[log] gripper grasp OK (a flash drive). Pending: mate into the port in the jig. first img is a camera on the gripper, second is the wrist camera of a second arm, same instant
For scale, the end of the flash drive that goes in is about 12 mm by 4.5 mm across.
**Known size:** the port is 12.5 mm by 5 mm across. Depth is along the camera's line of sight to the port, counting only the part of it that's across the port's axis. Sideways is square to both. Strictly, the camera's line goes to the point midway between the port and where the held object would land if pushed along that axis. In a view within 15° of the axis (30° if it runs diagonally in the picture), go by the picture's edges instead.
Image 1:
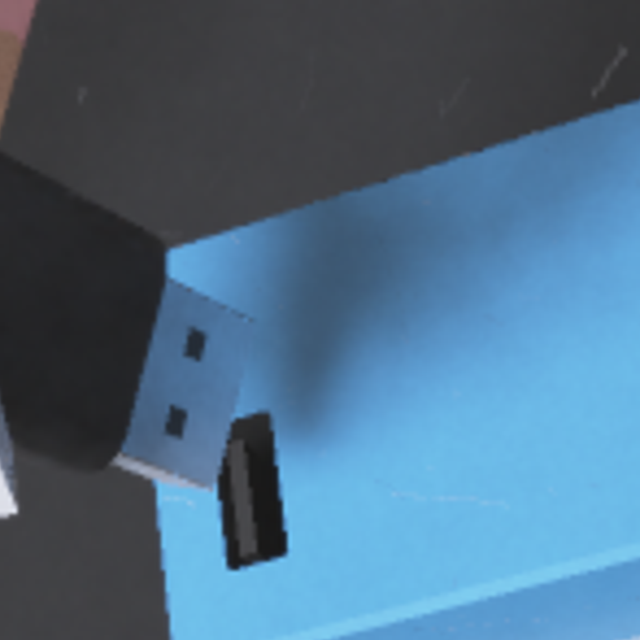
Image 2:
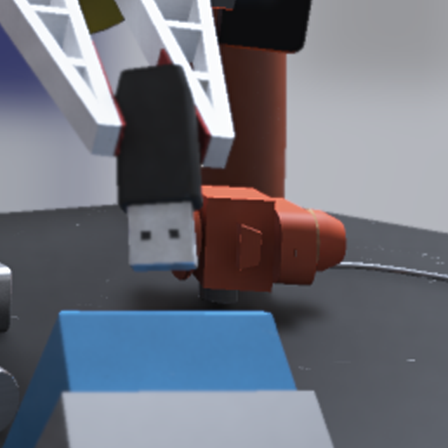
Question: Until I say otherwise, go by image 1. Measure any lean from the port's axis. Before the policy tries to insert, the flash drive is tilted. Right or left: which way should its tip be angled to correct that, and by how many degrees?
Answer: Left, 16 degrees
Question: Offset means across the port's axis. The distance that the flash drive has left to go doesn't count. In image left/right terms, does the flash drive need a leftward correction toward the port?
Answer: Yes
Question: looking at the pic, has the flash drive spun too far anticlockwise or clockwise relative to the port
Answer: clockwise
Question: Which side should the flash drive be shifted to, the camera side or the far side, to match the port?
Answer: The far side, 2 mm.
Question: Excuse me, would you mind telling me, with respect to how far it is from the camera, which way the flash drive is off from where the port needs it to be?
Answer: Too near the camera
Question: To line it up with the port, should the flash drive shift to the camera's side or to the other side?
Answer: the other side
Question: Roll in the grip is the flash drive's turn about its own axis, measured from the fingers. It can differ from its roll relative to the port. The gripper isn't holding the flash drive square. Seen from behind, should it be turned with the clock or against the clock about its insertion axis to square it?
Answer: It should be turned against the clock.
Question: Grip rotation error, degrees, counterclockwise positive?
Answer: -28°
